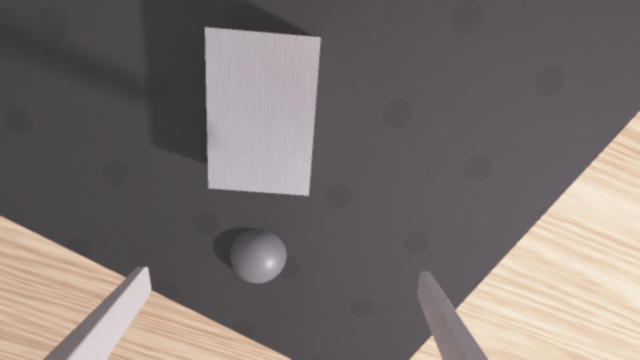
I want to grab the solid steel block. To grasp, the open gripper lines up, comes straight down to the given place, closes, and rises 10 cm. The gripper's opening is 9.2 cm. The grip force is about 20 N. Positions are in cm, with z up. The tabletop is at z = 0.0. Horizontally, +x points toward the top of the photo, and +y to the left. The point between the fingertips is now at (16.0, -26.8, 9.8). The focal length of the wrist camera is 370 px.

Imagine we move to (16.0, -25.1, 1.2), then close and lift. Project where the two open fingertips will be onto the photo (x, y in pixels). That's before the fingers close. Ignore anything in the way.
(185, 189) and (350, 192)

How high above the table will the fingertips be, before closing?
1.2 cm

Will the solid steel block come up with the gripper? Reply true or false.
false

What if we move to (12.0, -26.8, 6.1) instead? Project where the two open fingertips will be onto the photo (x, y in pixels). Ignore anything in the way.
(196, 304) and (391, 307)

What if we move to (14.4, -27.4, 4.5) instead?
(213, 243) and (400, 246)

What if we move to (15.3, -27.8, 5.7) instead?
(213, 237) and (416, 241)

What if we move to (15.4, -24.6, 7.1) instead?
(126, 252) and (348, 255)

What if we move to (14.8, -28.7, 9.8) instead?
(209, 305) and (470, 309)

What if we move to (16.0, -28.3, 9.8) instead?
(195, 278) and (464, 282)

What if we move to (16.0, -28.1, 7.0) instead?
(210, 239) and (433, 243)
